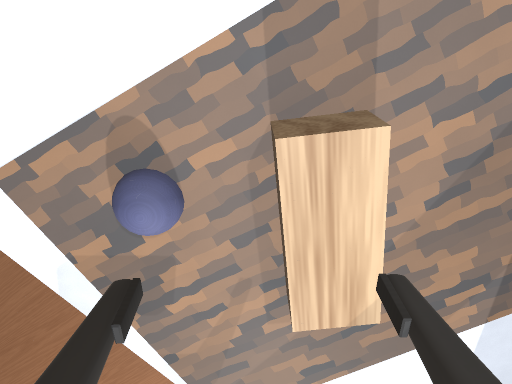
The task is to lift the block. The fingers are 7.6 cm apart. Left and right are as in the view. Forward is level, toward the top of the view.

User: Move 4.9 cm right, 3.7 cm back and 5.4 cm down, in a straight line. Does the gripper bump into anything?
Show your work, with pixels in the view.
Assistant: Path of the gripper's tip: [260, 283] to [350, 269]
Height above the table: 12.6 cm to 7.2 cm
Nothing is in the way.
Answer: No
